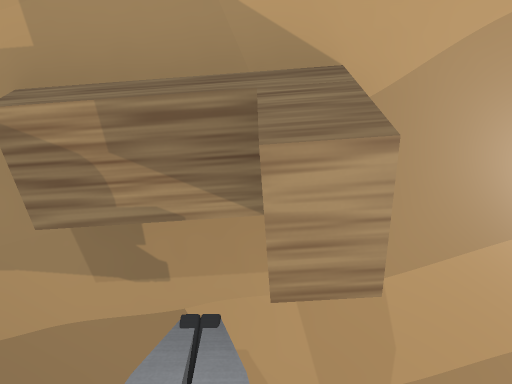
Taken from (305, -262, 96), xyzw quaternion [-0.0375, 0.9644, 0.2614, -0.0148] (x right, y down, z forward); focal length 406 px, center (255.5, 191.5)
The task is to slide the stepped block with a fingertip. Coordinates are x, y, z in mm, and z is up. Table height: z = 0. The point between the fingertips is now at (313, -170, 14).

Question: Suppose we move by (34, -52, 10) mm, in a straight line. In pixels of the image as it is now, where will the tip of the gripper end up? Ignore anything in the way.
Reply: (26, 171)

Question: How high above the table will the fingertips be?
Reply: 24 mm

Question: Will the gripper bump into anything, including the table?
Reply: No.
